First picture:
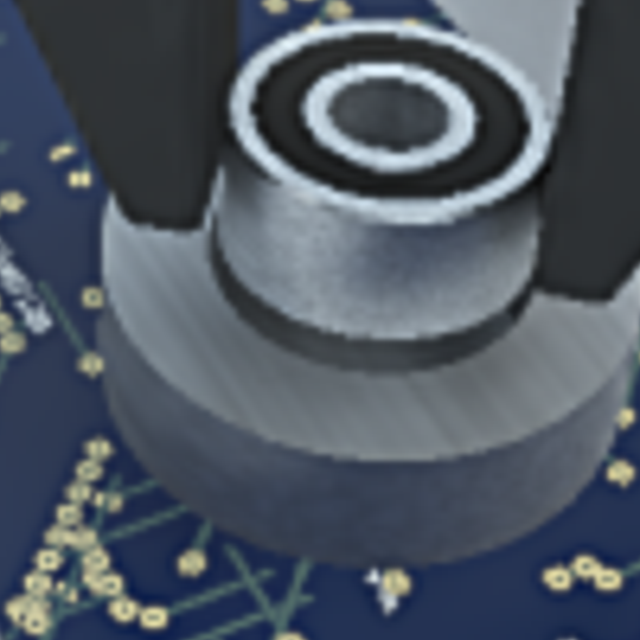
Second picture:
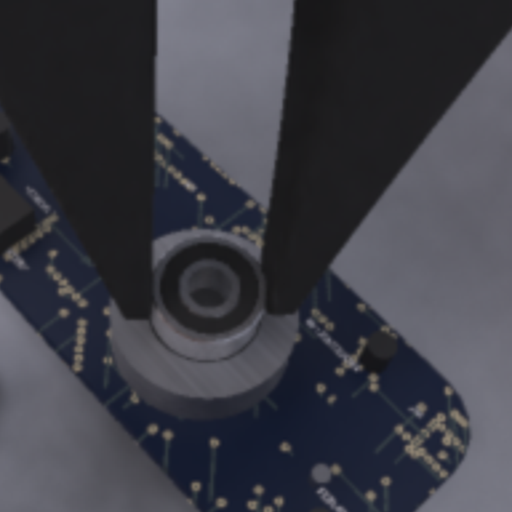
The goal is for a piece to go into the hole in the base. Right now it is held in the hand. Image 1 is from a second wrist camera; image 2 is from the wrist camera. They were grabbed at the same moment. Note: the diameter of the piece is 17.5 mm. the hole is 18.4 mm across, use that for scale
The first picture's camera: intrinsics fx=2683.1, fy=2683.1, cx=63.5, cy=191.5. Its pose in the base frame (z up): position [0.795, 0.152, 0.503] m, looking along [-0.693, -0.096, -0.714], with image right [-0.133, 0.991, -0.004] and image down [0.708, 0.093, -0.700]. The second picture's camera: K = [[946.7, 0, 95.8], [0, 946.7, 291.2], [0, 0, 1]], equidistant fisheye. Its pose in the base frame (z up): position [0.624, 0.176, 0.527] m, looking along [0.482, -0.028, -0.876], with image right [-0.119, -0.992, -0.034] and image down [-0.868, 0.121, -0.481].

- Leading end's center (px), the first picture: (375, 232)
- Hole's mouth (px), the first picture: (373, 248)
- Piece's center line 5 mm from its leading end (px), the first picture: (384, 161)
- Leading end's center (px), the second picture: (205, 307)
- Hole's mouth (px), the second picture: (205, 309)
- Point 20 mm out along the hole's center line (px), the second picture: (214, 243)
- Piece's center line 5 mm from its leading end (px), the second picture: (207, 295)
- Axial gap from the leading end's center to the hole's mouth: 1.2 mm
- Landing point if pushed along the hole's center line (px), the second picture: (204, 310)
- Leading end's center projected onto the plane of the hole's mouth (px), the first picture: (374, 246)

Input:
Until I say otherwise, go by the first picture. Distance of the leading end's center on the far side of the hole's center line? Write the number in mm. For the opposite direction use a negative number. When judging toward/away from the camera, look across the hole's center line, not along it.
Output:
0.2

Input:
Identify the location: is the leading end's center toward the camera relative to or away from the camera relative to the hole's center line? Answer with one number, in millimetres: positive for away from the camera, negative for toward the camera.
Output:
0.2

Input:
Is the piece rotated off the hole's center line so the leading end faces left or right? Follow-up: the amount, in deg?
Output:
0 deg

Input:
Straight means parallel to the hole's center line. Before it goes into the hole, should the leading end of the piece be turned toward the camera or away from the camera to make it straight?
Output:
away

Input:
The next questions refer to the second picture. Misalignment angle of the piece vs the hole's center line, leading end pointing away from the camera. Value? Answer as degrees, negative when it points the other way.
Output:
6
